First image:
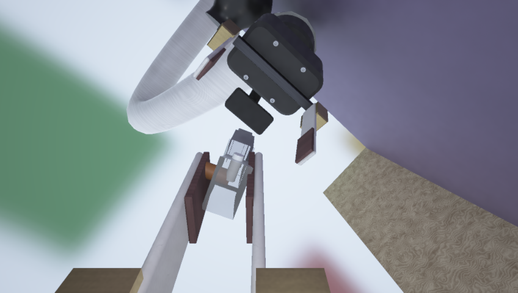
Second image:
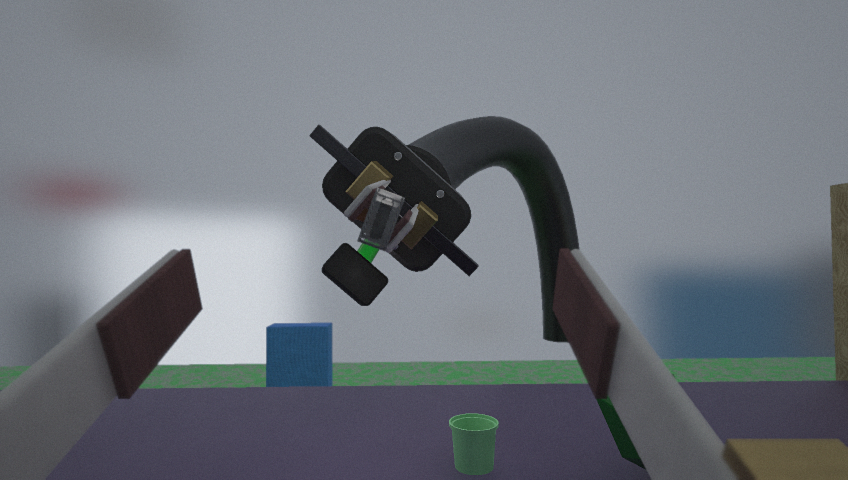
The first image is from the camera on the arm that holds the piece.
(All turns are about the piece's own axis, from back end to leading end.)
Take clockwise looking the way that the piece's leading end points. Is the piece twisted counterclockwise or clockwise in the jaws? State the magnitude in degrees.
clockwise, 20.8 degrees

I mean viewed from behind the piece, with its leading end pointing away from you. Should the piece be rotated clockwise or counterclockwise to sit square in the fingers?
counterclockwise

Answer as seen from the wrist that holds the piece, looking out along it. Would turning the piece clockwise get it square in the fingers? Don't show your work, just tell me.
no

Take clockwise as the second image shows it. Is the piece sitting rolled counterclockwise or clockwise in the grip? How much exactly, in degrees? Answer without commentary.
counterclockwise, 20.8 degrees
